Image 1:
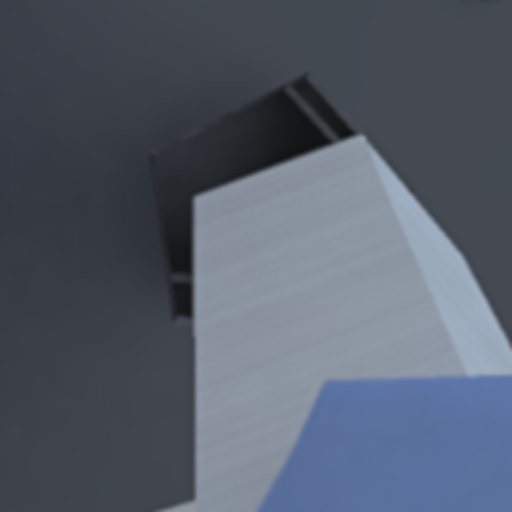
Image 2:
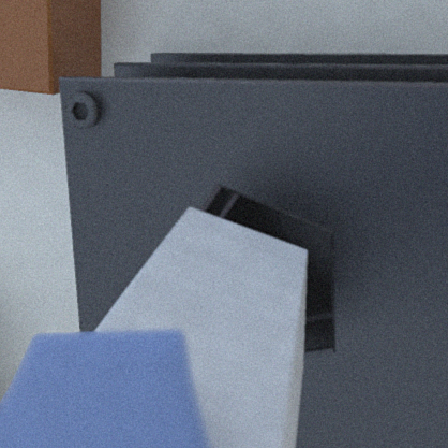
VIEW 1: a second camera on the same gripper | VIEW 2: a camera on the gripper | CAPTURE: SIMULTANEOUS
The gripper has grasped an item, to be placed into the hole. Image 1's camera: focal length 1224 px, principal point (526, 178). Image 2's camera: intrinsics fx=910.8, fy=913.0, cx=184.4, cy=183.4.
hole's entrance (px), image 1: (281, 215)
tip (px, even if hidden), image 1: (320, 264)
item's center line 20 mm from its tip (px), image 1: (339, 341)
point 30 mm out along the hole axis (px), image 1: (381, 288)
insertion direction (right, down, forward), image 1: [-0.51, -0.22, 0.83]
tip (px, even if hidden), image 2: (221, 302)
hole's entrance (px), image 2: (251, 283)
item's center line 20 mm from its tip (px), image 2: (202, 350)
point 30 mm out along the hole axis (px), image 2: (172, 355)
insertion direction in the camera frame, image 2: [0.43, -0.24, 0.87]
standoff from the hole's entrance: 0.014 m
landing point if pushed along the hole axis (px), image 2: (254, 272)
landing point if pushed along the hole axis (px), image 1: (277, 232)
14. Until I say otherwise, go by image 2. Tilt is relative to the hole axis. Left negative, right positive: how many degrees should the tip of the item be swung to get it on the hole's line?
16°
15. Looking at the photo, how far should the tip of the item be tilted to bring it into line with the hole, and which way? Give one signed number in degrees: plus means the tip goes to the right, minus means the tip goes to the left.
16°
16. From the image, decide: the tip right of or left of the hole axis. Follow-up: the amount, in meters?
right, 0.001 m
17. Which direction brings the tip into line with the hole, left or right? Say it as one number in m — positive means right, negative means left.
-0.001
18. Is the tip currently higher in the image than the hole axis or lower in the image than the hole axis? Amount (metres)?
higher, 0.002 m
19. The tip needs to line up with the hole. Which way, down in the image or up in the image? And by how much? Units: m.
down, 0.002 m
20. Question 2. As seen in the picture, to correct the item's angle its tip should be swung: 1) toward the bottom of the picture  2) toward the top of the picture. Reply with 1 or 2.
2
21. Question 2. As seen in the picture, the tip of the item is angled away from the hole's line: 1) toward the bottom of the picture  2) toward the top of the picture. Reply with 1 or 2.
1
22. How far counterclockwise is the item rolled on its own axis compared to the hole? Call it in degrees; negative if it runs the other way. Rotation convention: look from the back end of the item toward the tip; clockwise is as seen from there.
-2
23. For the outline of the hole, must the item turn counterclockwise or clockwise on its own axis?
counterclockwise
